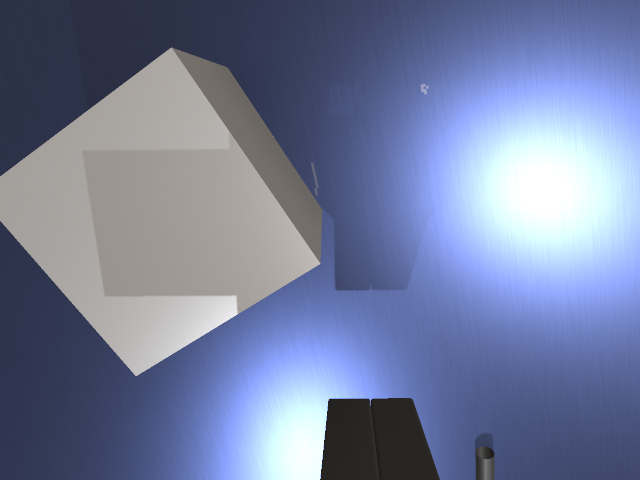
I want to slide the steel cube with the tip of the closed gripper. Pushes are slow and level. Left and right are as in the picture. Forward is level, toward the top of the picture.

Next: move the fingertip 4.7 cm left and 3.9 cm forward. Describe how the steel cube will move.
It slides, and turns clockwise by about 35° (seen from above).
